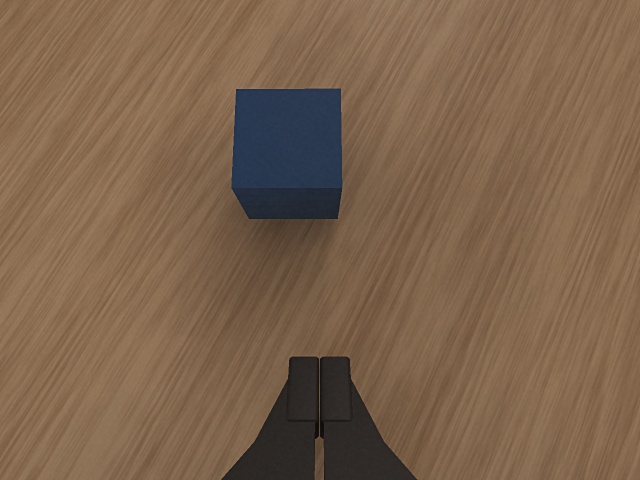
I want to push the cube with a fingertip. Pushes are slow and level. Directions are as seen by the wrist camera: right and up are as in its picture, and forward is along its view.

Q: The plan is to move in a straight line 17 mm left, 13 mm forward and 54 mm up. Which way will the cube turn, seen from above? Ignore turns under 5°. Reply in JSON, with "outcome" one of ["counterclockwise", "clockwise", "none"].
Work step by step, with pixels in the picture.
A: The push goes from (319, 365) to (266, 188).
In the picture, it goes mostly up.
The center of mass is at (291, 159).
The push's line passes left of the center of mass.
Pushing up, left of the center of mass, turns it clockwise.
Answer: {"outcome": "clockwise"}

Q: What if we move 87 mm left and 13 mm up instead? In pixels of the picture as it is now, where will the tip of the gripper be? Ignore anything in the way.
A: (24, 322)
